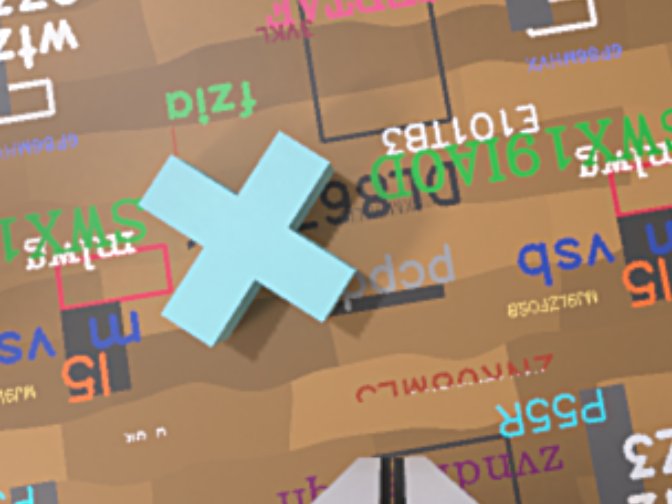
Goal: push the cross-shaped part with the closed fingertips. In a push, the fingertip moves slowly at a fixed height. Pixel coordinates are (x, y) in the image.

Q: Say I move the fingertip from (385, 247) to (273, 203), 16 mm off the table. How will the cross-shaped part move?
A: It slides, and turns counterclockwise by about 15° (seen from above).
